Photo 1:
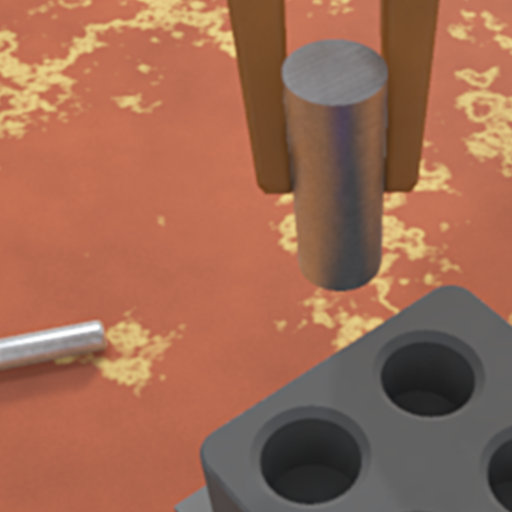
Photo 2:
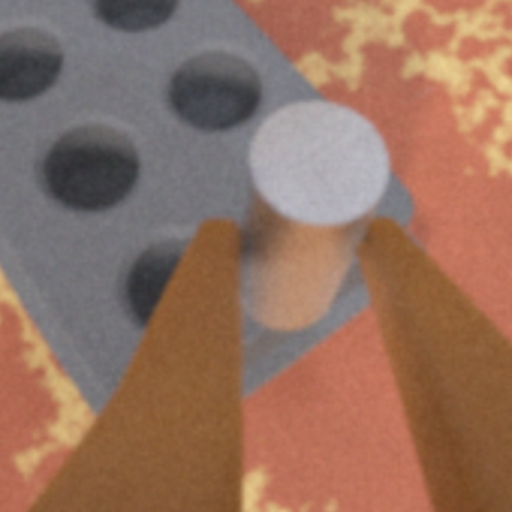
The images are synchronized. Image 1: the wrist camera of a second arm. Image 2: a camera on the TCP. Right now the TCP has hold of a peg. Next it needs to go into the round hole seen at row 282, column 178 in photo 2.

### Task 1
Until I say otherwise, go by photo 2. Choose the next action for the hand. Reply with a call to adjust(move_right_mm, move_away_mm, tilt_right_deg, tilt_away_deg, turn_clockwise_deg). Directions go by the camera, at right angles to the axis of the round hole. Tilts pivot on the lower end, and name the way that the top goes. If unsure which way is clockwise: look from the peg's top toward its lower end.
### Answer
adjust(-19.6, 8.5, -2, -2, 0)
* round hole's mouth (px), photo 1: (428, 373)
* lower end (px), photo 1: (340, 259)
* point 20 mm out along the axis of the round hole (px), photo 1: (437, 313)
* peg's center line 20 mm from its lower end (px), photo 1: (338, 183)
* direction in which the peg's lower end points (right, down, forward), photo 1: [-0.02, 0.54, 0.84]
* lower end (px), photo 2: (285, 282)
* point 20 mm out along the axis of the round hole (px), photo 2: (172, 248)
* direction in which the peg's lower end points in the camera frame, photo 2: [-0.04, 0.58, 0.81]
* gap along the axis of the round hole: 27.4 mm
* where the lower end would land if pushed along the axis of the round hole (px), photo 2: (275, 324)
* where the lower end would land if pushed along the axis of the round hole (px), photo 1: (339, 346)
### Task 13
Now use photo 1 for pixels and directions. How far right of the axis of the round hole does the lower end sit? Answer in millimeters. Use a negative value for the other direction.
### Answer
-20.5
